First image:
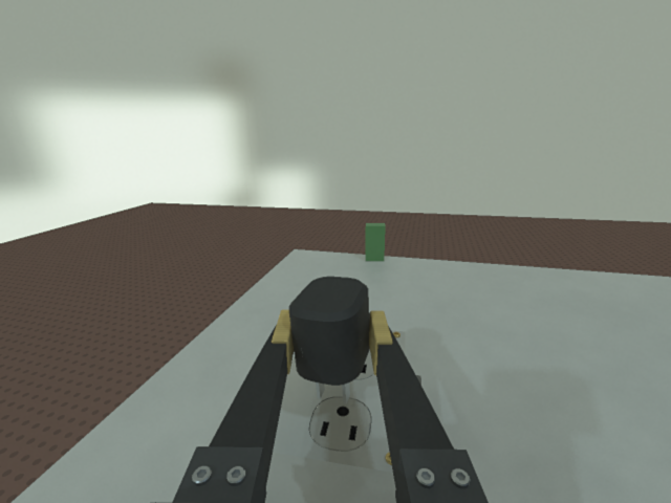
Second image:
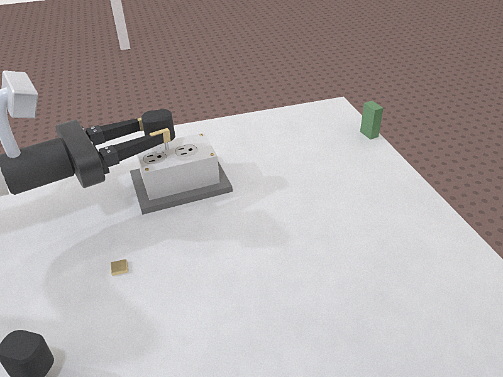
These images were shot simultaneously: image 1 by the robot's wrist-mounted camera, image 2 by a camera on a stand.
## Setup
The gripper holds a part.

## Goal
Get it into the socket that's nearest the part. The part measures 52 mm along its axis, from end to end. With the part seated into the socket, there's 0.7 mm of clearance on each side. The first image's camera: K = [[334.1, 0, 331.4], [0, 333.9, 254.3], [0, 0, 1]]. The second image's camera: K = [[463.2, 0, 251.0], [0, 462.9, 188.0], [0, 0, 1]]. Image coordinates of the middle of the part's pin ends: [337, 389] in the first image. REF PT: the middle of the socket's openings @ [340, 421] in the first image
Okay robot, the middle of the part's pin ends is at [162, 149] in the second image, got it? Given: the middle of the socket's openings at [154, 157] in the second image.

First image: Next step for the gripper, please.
Tilt the part's upper end 2 deg to the right, pivoting on its tip. Roll it 7 deg anticlockwise, as seen from its upper end. Shift the part 1.3 mm to the right and 12.9 mm toward the viewer. Then push it straight in.
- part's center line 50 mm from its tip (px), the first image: [330, 297]
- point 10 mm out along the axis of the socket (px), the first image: [340, 404]
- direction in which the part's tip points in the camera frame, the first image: [0.07, 0.94, 0.34]
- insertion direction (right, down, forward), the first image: [0.02, 0.94, 0.35]
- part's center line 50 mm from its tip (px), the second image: [156, 116]
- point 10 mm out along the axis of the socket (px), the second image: [153, 151]
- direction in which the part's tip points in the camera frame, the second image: [0.04, 0.81, 0.59]
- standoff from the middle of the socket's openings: 6.4 mm
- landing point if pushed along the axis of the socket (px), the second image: [163, 153]
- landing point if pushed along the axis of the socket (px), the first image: [337, 399]
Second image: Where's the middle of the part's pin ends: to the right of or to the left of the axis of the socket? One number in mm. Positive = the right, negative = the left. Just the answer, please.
11.9
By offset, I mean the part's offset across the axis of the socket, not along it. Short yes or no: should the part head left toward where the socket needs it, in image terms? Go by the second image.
Yes
